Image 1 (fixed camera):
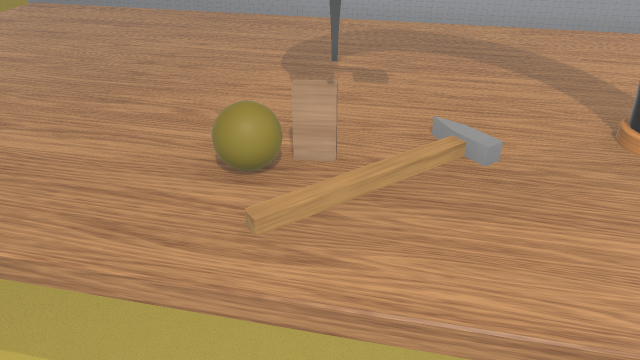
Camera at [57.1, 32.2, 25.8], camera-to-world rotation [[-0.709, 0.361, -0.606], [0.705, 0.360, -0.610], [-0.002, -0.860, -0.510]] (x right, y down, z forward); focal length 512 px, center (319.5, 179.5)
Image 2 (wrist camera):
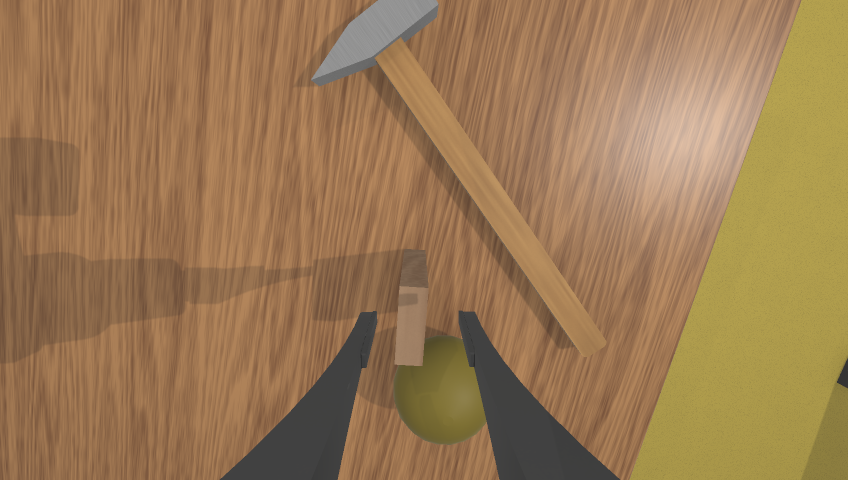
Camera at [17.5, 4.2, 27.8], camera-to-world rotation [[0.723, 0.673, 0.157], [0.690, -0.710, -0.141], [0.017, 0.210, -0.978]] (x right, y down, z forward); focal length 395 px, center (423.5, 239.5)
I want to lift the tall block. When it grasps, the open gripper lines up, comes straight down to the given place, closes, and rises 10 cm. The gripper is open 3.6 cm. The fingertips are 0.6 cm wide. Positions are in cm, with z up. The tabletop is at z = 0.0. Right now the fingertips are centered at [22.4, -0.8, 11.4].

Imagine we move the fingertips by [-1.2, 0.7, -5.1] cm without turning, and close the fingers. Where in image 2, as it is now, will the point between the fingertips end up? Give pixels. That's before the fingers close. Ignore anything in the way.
[411, 257]

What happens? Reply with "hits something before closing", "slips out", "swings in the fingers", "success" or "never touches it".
never touches it
